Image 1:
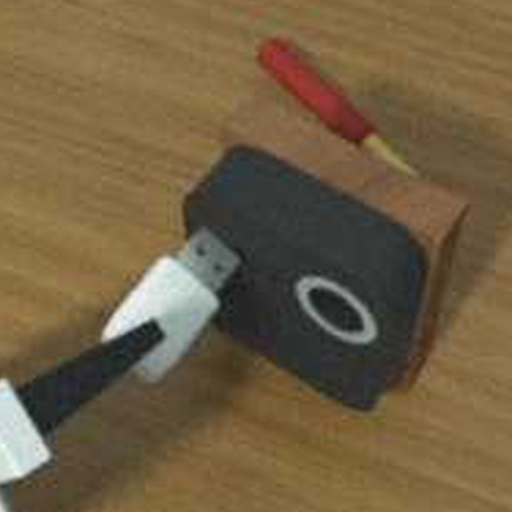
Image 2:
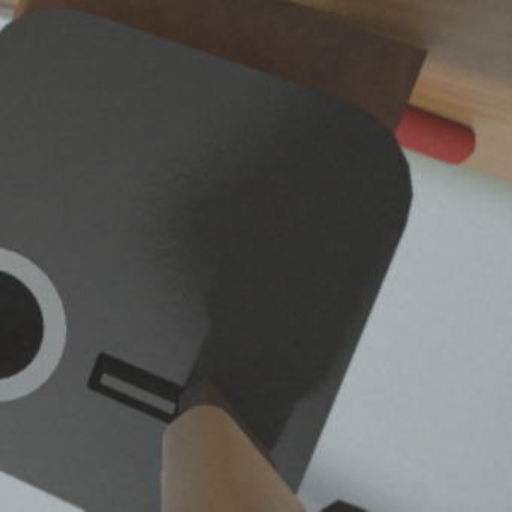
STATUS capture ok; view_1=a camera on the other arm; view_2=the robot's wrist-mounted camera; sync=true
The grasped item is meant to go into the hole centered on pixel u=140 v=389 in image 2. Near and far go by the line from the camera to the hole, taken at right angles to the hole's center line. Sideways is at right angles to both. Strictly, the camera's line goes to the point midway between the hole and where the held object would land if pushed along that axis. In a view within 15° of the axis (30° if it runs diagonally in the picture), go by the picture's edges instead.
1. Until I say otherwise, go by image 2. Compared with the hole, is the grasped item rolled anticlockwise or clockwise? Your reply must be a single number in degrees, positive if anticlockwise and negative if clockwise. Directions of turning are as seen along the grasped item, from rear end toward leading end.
-29
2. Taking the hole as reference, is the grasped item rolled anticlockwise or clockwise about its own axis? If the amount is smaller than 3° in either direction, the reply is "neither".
clockwise
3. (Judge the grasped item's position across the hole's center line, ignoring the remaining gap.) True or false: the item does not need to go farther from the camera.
True
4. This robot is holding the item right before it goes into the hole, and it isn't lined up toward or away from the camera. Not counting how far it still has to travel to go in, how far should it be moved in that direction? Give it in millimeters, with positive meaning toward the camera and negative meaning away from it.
+5 mm
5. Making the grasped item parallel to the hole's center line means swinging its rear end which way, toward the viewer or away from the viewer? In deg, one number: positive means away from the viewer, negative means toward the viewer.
1
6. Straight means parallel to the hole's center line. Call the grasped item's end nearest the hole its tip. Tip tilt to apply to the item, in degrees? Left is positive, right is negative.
+2°
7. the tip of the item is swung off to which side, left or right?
right
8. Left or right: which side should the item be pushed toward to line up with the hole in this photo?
left
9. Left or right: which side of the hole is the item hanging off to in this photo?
right
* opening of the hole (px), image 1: (258, 265)
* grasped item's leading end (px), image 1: (218, 245)
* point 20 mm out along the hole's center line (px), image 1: (205, 328)
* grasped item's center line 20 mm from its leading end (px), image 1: (169, 308)
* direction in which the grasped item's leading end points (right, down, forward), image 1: [0.55, -0.66, 0.52]
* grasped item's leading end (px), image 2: (224, 425)
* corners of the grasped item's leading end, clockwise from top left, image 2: (177, 395), (206, 374), (273, 456), (243, 477)
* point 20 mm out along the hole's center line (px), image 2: (140, 479)
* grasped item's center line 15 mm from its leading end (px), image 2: (236, 495)
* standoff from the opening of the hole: 0 mm
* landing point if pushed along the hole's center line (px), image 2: (224, 423)
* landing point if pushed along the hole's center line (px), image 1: (220, 244)
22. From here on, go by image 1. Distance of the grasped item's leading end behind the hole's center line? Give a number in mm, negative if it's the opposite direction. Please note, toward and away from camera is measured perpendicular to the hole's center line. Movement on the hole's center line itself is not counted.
4
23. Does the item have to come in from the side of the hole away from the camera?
Yes
